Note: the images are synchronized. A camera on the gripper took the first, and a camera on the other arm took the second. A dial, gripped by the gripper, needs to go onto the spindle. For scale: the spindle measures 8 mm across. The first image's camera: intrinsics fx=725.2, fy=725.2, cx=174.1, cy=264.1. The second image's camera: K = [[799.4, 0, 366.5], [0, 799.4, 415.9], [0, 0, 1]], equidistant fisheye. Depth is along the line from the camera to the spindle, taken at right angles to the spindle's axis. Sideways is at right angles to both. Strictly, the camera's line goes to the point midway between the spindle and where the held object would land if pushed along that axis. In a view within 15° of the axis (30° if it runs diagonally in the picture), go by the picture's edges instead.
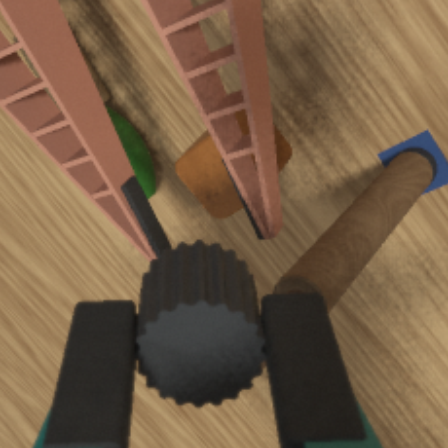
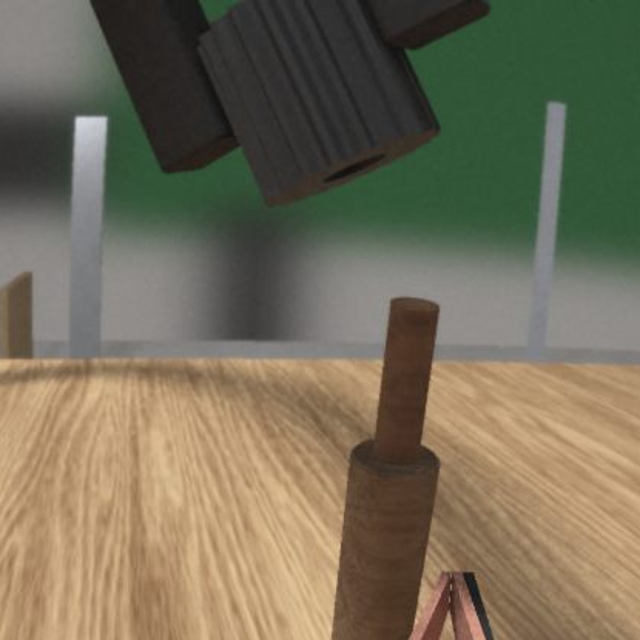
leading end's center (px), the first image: (197, 290)
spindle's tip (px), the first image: (252, 356)
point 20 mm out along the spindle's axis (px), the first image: (210, 404)
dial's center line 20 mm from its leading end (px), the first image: (200, 352)
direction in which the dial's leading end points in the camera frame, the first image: [0.01, -0.49, 0.87]
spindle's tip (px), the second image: (415, 303)
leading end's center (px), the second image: (354, 168)
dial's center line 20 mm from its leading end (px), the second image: (287, 22)
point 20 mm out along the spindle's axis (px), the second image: (430, 180)
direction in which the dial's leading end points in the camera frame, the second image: [0.40, 0.90, 0.17]
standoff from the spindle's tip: 2.32 cm
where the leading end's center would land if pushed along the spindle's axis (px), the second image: (336, 353)
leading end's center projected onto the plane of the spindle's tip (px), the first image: (252, 241)
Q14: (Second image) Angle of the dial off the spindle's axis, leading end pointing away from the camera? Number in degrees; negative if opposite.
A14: -12
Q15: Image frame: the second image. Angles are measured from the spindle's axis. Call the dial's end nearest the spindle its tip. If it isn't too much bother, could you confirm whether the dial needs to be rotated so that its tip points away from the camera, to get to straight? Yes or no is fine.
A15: Yes
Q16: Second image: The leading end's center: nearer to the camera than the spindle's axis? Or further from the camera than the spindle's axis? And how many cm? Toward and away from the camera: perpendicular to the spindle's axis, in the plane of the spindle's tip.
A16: nearer, 2.93 cm
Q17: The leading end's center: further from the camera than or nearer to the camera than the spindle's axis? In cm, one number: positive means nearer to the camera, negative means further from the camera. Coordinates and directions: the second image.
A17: 2.93
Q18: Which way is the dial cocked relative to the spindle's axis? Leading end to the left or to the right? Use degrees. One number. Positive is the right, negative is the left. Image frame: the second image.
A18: 30
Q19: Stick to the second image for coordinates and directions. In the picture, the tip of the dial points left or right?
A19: right
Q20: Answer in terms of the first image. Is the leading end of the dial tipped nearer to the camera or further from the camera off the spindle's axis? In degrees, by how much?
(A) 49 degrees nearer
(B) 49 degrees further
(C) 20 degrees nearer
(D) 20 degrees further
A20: D
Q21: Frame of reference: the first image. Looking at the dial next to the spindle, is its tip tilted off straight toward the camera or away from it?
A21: Its tip is tilted off away from the camera.
